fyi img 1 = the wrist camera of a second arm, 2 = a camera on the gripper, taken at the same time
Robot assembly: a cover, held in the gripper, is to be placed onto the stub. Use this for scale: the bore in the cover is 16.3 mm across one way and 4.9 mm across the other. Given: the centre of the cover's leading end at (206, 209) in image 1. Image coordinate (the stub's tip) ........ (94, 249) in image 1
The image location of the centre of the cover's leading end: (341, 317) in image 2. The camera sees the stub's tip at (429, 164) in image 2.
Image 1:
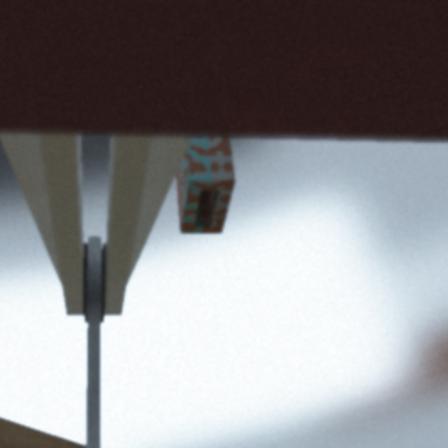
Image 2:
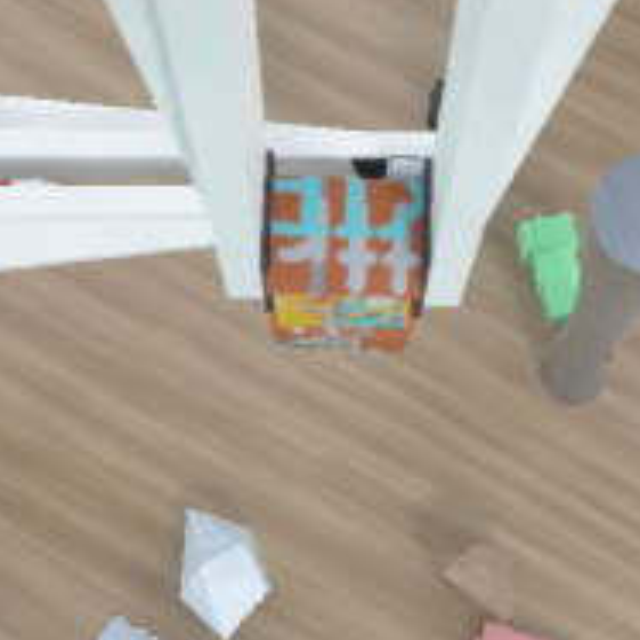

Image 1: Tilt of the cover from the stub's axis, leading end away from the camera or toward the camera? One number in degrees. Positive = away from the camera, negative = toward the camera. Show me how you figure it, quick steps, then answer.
Leading end at (206, 209)
20 mm back along its center line: (201, 150)
If it were straight, that would be at (201, 150)
The difference has a component of 0.1 px away from the camera
At about 2.44 px/mm, that's 0.1 / 2.44 = 0.0 mm
Its tail end leans asin(0.0 / 20) = 0° that way
Final answer: 0

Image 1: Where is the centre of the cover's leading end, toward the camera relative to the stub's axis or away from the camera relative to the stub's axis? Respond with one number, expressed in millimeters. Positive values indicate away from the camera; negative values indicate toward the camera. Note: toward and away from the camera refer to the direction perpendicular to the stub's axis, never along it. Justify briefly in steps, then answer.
Image 1: leading end at (206, 209), stub at (94, 249)
Image 2: leading end at (341, 317), stub at (429, 164)
Let g be the gap along the axis, d the offset away from image 1's camera, and s the offset to the right in image 1
s ≈ 30.9 mm
In image 1 it looks 11.0 mm out along the axis: 0.84 g - 0.55 d + 0.05 s = 11.0
In image 2 it looks -7.6 mm across the axis (right is positive): 0.99 d + 0.17 s = -7.6
Solving: g = 2.8 mm, d = -13.0 mm
Final answer: -13.0

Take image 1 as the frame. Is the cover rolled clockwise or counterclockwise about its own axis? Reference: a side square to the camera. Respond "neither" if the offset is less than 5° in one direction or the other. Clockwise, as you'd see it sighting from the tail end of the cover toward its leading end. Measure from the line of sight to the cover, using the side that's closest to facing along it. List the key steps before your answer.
Across its leading end, its midline runs from (183, 209) to (229, 209)
Square to the camera, that would run from (183, 211) to (229, 206)
So it's rolled about 10° counterclockwise
Final answer: counterclockwise

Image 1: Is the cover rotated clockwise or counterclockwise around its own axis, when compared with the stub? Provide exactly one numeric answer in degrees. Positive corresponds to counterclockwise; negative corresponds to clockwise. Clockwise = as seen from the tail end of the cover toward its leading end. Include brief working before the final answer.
Across its leading end, its midline runs from (183, 209) to (229, 209)
Matched to the stub, that would run from (183, 209) to (228, 209)
So it's rolled about 1° clockwise
Final answer: -1

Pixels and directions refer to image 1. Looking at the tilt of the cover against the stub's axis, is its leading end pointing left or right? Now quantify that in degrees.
0°
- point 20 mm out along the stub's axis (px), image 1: (95, 192)
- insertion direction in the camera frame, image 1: [0.02, 0.89, -0.46]
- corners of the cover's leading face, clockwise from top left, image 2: (278, 282), (407, 287), (404, 353), (275, 348)
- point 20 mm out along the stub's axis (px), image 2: (436, 137)
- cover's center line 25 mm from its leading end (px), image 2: (342, 297)
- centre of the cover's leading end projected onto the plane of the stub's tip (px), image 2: (341, 319)
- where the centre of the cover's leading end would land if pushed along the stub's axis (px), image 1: (207, 217)

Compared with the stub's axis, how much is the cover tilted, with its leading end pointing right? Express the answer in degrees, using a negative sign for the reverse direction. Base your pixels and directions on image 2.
0
